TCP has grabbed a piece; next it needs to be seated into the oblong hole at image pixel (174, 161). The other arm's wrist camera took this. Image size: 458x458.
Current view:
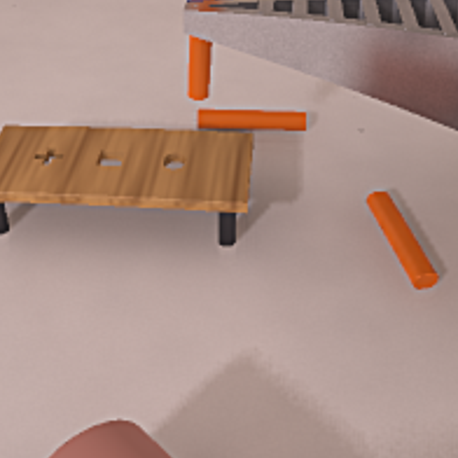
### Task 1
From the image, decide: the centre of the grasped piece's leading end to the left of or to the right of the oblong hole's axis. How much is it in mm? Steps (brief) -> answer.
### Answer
Tip at (198, 92), oblong hole at (174, 161)
Gap along the axis ≈ 22.6 mm
Pushed straight in, it lands at (199, 163)
Its miss has a component of 24.5 px to the right
Scale that way ≈ 3.61 px/mm
Offset = 24.5 / 3.61 = 6.8 mm
=> Right, 6.8 mm

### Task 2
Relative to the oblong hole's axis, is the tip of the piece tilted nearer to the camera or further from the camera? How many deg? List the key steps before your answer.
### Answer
Tip at (198, 92)
10 mm back along its center line: (199, 60)
If it were straight, that would be at (197, 58)
The difference has a component of 1.4 px nearer to the camera
At about 1.75 px/mm, that's 1.4 / 1.75 = 0.8 mm
Its rear end leans asin(0.8 / 10) = 5° that way, so its tip points further from the camera
=> Further, 5 degrees

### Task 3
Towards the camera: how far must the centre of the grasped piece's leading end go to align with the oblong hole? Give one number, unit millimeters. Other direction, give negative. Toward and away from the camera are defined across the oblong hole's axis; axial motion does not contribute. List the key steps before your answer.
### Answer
Tip at (198, 92), oblong hole at (174, 161)
Gap along the axis ≈ 22.6 mm
Pushed straight in, it lands at (199, 163)
Its miss has a component of 3.6 px nearer to the camera
Scale that way ≈ 2.03 px/mm
Offset = 3.6 / 2.03 = 1.8 mm
=> -1.8

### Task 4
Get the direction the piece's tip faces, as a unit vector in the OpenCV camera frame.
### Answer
[-0.05, 0.65, 0.76]

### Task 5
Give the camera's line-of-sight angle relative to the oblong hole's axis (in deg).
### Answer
56 degrees
